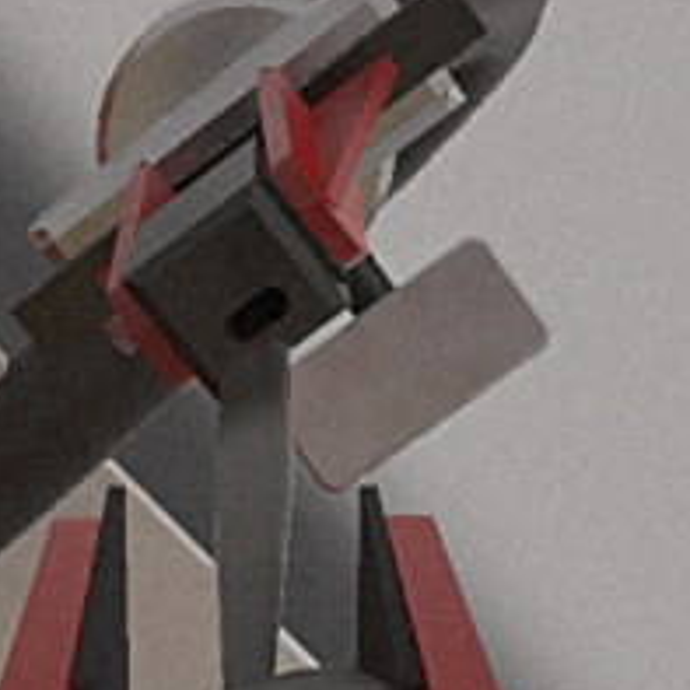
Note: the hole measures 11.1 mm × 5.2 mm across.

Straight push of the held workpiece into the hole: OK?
Not yet. Twist the held workpiece 9.4° anticlockwise, as seen from its rear end. Then slide it straight in.
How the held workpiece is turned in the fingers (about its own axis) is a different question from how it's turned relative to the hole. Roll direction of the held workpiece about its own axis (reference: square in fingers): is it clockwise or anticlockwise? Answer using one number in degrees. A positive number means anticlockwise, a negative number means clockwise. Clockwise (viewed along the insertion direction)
27.9
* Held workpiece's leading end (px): x=256, y=356
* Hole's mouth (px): x=257, y=314
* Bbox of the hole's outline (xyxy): [224, 287, 290, 342]
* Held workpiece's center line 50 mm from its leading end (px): x=253, y=466
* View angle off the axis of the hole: 12.9°
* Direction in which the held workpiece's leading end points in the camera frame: [0.01, -0.28, 0.96]
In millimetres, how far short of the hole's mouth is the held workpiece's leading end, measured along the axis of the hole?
Can't tell exactly from nearly end-on: about 0 to 28 mm. A look from the side would settle it.
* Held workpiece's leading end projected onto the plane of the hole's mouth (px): x=256, y=316
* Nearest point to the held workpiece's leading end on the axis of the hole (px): x=256, y=353
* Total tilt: 0.2°
